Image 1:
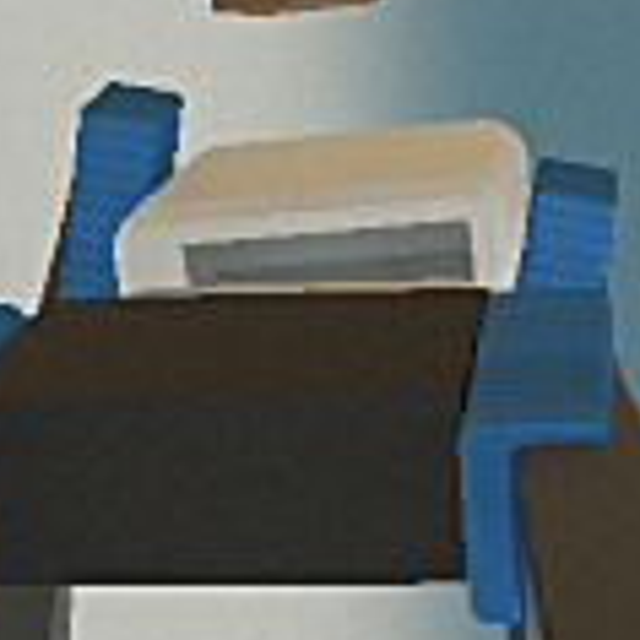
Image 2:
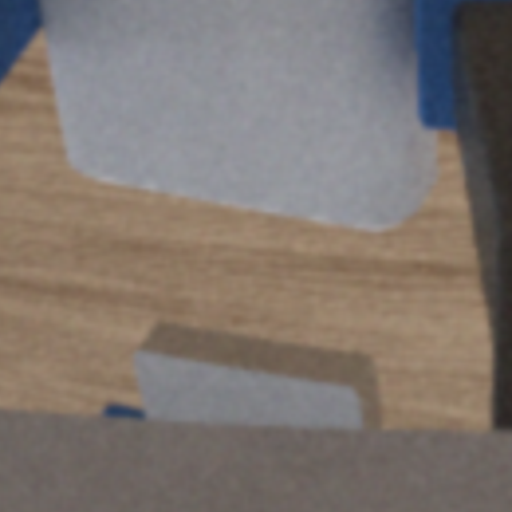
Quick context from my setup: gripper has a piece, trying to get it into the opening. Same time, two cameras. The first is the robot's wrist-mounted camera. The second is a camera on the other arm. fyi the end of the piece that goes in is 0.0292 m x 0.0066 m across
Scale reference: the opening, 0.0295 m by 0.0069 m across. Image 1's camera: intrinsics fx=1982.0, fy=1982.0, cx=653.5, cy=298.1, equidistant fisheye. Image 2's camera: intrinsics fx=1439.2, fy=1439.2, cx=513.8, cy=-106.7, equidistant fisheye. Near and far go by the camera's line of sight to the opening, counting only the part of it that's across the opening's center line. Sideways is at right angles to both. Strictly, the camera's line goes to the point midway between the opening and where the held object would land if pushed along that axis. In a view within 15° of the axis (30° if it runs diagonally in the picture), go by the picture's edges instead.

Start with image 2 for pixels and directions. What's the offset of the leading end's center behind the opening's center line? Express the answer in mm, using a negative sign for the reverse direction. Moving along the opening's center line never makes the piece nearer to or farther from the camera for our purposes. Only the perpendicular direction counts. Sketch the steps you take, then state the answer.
Image 2: leading end at (250, 353), opening at (233, 175)
Image 1: leading end at (304, 318), opening at (327, 264)
Let g be the gap along the axis, d the offset away from image 2's camera, and s the offset to the right in image 2
s ≈ -1.0 mm
In image 2 it looks 21.6 mm out along the axis: 0.84 g - 0.54 d = 21.6
In image 1 it looks 5.0 mm out along the axis: 0.28 g - 0.95 d + 0.12 s = 5.0
Solving: g = 27.5 mm, d = 2.7 mm
=> 2.7
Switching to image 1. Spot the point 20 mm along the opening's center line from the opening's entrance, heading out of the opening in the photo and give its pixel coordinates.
(296, 318)
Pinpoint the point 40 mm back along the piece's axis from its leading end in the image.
(209, 483)
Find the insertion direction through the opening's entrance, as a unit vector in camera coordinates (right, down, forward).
[-0.01, -0.26, 0.97]
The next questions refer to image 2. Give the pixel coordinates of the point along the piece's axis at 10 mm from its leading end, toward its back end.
(261, 414)
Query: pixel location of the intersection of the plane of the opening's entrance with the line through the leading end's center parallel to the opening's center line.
(222, 163)
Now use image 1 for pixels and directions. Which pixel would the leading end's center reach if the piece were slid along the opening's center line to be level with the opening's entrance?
(347, 244)
